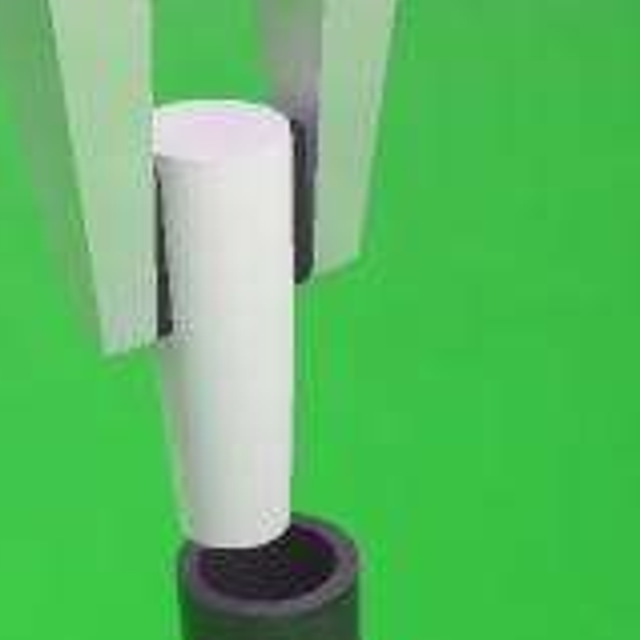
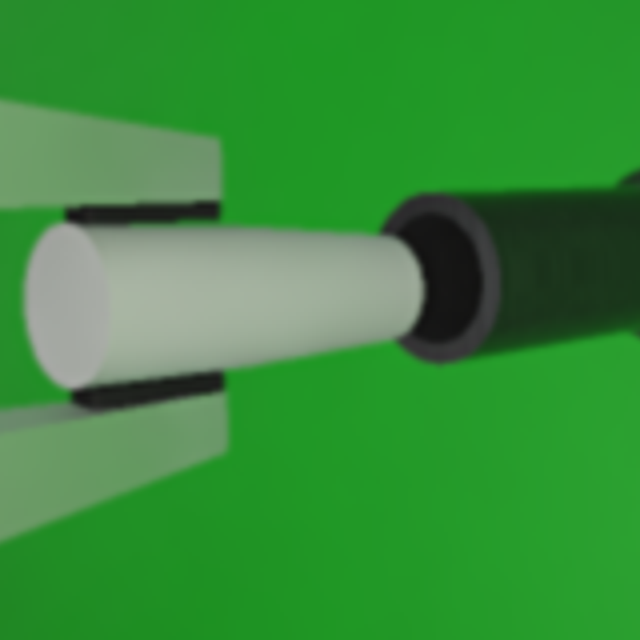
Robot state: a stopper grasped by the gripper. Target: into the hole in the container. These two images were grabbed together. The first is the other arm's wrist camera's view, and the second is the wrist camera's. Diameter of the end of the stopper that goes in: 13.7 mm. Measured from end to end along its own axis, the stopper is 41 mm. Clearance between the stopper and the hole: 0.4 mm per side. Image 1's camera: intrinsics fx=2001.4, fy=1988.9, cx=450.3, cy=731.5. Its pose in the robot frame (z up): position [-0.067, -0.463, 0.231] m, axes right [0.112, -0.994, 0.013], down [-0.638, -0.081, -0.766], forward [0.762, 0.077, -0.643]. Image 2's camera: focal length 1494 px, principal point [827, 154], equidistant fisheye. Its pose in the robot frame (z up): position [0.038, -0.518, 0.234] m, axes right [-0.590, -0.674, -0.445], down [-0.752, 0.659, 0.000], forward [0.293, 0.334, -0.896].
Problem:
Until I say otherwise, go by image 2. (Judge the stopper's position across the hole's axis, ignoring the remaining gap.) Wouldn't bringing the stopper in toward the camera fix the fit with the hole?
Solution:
Yes

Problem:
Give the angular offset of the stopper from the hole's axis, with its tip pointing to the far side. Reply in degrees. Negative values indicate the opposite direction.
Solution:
-1.4
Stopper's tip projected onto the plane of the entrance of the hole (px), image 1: [236, 548]

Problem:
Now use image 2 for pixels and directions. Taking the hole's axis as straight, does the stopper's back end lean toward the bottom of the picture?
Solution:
No

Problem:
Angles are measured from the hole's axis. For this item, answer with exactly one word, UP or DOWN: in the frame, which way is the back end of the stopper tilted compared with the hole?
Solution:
UP
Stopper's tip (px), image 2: [385, 287]
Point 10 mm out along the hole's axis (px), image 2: [369, 284]
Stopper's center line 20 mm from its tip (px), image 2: [244, 296]
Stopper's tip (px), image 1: [234, 519]
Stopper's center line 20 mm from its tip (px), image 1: [223, 342]
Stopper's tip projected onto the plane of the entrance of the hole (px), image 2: [407, 285]
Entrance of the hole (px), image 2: [433, 278]
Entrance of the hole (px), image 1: [267, 561]
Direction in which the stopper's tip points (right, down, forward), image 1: [-0.01, 0.79, 0.61]

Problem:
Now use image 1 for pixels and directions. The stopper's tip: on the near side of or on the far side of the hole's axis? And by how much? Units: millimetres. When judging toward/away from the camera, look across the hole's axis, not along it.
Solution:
3 mm to the far side

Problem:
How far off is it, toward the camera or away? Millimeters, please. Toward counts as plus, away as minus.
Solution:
-3 mm
